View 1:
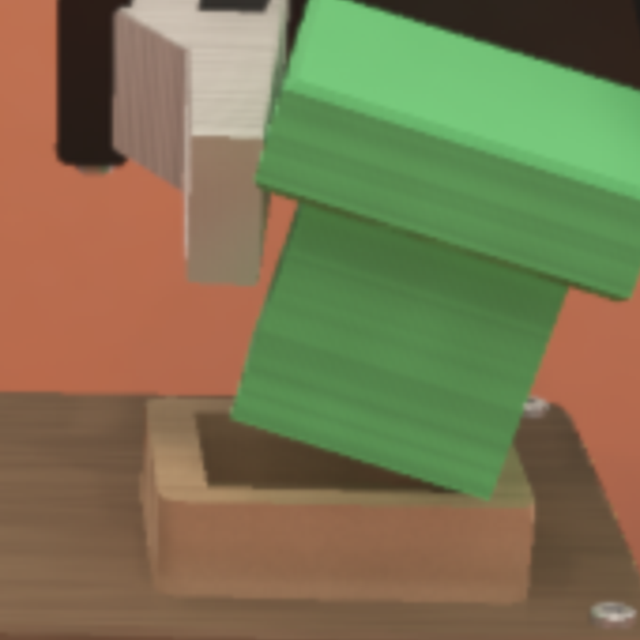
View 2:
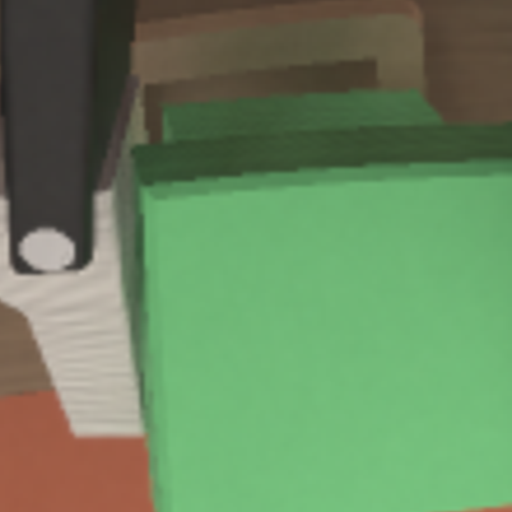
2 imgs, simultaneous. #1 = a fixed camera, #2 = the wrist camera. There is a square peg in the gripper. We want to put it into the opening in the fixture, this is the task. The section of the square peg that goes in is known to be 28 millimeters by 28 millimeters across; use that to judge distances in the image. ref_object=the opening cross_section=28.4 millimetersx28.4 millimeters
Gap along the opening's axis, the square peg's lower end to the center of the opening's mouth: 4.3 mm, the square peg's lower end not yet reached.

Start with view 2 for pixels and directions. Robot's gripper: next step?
Swing the square peg's back end 15.1° left, pivoting on its leading end. Twist it 7.4° counterclockwise, as seen from its back end. Shift the square peg 3.4 mm left and 0.8 mm closer to the camera. Then slide it straight in.

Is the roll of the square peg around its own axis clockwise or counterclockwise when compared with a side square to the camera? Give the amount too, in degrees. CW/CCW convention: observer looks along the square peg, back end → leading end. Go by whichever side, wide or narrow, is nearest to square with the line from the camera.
24.9° clockwise
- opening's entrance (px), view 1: (334, 451)
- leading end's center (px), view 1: (367, 417)
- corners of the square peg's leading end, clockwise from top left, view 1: (250, 338), (498, 416), (489, 500), (230, 418)
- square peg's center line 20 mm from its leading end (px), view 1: (429, 242)
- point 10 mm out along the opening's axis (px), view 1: (340, 359)
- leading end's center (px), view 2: (287, 208)
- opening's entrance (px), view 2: (261, 184)
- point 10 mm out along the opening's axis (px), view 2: (254, 215)
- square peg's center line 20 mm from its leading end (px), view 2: (326, 284)
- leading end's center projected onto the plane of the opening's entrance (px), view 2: (289, 194)
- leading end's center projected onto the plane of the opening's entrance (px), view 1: (364, 456)

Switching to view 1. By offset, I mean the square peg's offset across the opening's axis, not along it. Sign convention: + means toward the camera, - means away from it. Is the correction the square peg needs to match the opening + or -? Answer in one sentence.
The correction is -.

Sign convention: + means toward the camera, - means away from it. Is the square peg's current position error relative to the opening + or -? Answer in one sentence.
The error is +.
